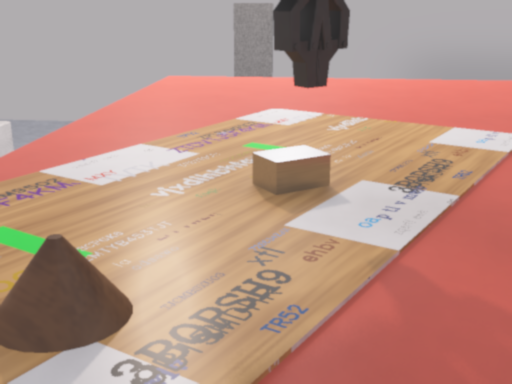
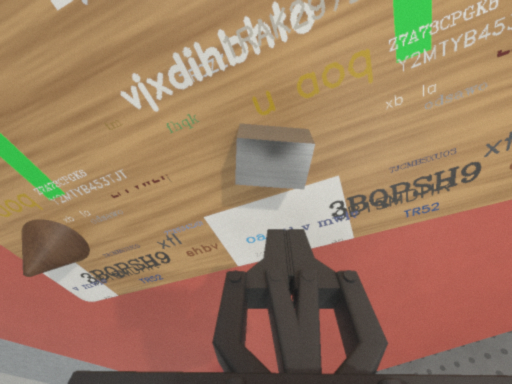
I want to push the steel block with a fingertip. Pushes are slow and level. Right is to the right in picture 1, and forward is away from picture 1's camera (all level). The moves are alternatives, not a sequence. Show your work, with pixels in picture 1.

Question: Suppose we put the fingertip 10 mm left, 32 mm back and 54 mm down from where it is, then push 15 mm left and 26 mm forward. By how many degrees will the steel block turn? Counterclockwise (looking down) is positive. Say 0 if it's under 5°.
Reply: Center of mass: [291, 169]
Path: [296, 176] to [271, 166]
Looking along the push, its line passes 19 mm left of the center of mass.
Pushing on the left turns it clockwise.
Answer: -30

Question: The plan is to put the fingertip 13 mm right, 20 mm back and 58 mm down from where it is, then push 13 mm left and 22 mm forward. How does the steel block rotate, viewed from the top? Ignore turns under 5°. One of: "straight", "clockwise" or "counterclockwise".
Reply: Center of mass: [291, 169]
Path: [329, 176] to [307, 167]
Looking along the push, its line passes 7 mm right of the center of mass.
Pushing on the right turns it counterclockwise.
Answer: counterclockwise

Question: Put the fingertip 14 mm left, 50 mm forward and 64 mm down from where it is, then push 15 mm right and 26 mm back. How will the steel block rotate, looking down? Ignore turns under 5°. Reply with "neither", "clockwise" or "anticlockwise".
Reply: Center of mass: [291, 169]
Path: [285, 160] to [306, 168]
Looking along the push, its line passes 19 mm left of the center of mass.
Pushing on the left turns it clockwise.
Answer: clockwise

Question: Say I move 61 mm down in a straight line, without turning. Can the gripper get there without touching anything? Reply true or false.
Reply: Path of the gripper's tip: [310, 86] to [308, 173]
Height above the table: 72 mm to 11 mm
After 49 mm, a finger hits the steel block at [311, 157].
Answer: false

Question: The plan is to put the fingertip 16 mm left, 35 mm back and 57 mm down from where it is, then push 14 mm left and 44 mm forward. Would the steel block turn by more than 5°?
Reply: Center of mass: [291, 169]
Path: [287, 181] to [264, 164]
Looking along the push, its line passes 18 mm left of the center of mass.
Pushing on the left turns it clockwise.
Answer: Yes.

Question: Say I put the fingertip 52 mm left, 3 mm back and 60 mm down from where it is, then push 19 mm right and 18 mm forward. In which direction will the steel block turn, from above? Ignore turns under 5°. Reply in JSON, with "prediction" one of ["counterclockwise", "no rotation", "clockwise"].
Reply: Center of mass: [291, 169]
Path: [234, 173] to [261, 166]
Looking along the push, its line passes 19 mm left of the center of mass.
Pushing on the left turns it clockwise.
Answer: {"prediction": "clockwise"}
